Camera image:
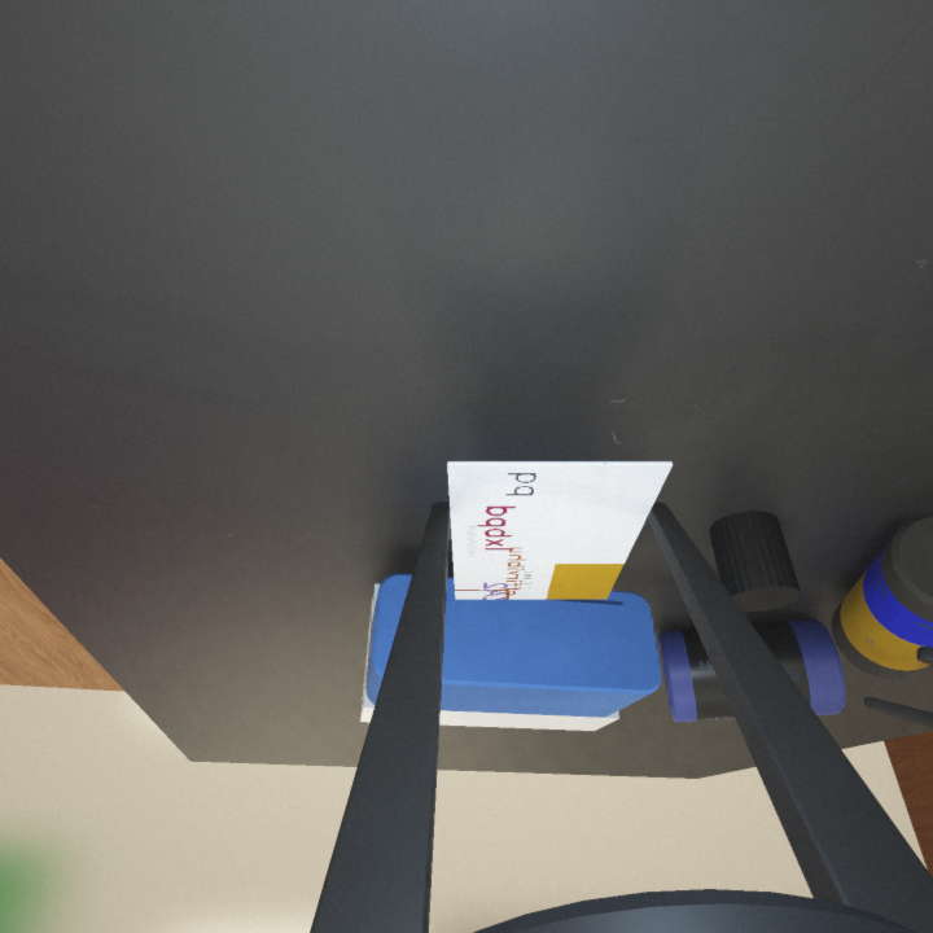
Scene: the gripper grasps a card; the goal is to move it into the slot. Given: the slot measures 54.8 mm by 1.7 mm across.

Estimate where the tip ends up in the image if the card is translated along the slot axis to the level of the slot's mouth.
(507, 628)

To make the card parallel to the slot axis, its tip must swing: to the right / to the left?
left

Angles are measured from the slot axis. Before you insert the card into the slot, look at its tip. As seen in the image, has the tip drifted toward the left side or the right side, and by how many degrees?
The right side, 11 degrees

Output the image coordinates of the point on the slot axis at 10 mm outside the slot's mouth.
(570, 590)

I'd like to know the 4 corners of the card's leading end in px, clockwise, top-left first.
(459, 597), (602, 597), (602, 599), (459, 599)

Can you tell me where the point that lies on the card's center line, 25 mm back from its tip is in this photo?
(537, 569)

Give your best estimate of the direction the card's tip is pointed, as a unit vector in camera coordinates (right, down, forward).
[0.00, 0.56, 0.83]

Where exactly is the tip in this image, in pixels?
(530, 598)

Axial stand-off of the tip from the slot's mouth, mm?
33.7 mm

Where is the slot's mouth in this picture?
(562, 598)

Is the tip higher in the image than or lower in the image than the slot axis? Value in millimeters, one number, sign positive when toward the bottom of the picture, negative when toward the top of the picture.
+14.2

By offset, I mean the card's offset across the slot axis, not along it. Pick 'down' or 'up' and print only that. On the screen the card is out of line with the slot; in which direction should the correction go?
up
